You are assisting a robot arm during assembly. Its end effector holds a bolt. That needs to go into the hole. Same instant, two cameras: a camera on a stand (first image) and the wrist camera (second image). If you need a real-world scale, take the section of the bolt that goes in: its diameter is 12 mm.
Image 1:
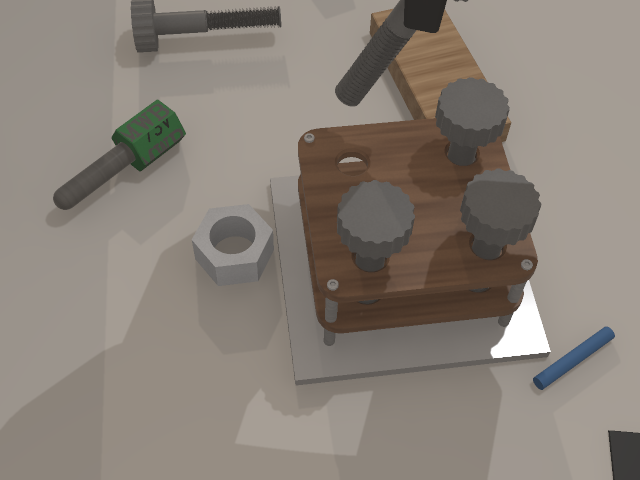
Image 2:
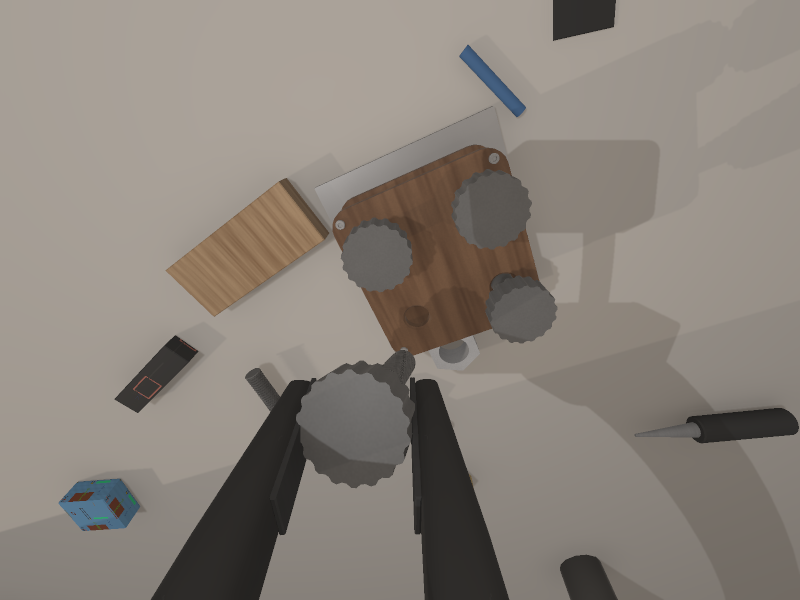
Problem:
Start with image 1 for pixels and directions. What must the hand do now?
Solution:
Swing the bolt's back end 26° left and 5° to the near side, pivoting on its tip. Move the bolt 4.4 mm right and 8.9 mm to the near side. Then guide it straight in.
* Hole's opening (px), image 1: (352, 162)
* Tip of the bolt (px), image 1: (346, 95)
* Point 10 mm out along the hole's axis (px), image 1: (353, 147)
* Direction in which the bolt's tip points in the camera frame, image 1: [-0.47, 0.53, 0.71]
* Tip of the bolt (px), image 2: (403, 362)
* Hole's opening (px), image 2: (417, 317)
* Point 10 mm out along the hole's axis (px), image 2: (418, 327)
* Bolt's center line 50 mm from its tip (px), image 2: (378, 393)
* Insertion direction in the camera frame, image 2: [0.00, -0.45, 0.89]
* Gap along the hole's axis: 31.4 mm
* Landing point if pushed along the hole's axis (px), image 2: (402, 327)
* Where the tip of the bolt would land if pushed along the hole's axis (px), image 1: (343, 145)
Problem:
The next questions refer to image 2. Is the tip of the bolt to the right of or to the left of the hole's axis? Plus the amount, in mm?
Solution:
Left, 8.2 mm
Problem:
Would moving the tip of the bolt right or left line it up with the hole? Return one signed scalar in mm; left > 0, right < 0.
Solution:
-8.2
